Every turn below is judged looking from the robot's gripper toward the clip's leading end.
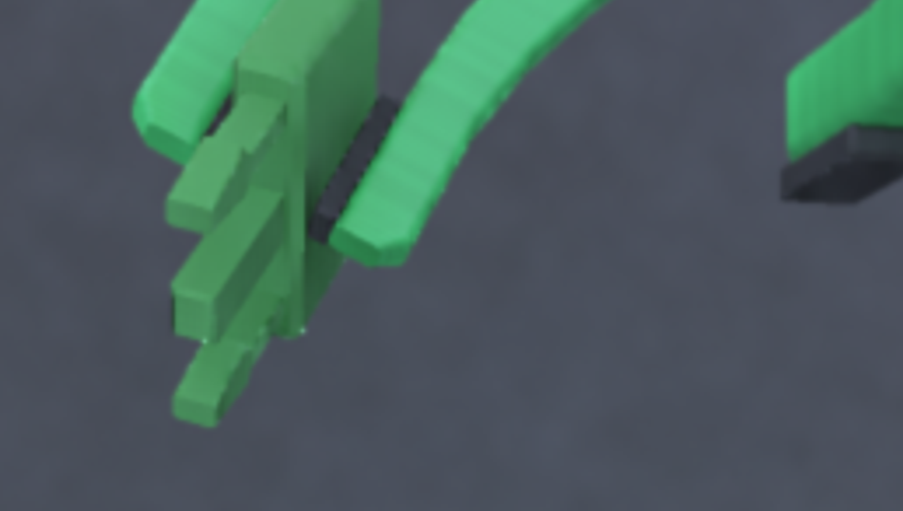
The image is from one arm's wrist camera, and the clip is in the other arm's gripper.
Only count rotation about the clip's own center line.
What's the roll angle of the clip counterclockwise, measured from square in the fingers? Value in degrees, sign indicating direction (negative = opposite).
-18

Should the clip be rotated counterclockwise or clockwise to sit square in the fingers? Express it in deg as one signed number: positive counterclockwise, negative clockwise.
18
